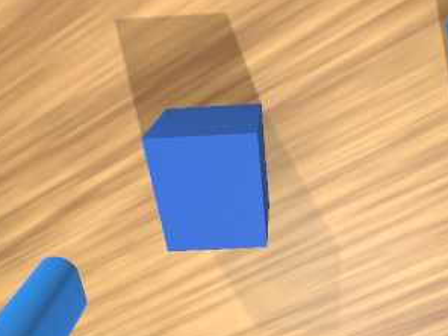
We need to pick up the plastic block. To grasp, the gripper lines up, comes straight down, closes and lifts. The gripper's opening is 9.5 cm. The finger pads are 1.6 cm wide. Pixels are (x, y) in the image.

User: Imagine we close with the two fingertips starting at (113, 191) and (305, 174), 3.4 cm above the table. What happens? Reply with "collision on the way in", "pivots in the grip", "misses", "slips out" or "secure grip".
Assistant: secure grip
